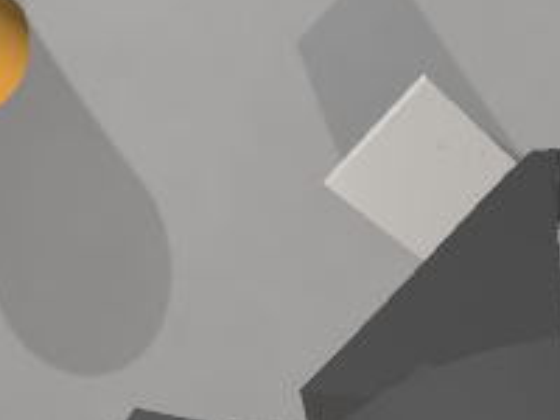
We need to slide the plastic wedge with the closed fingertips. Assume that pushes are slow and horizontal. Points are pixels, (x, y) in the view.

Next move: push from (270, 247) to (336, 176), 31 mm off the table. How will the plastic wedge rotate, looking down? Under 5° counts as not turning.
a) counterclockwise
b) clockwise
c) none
b
